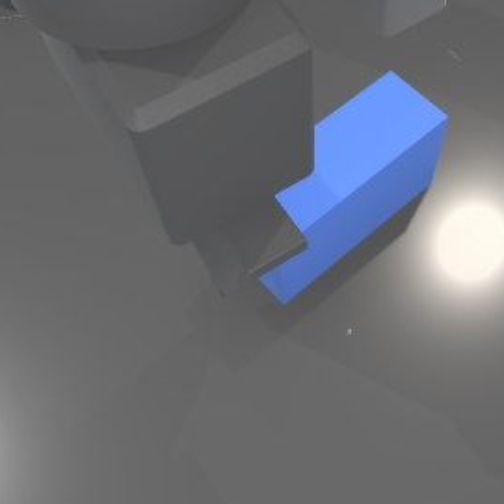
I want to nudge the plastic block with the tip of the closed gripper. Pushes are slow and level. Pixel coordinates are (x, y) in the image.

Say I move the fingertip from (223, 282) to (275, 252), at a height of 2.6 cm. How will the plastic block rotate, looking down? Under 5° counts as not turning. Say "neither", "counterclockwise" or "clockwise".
neither
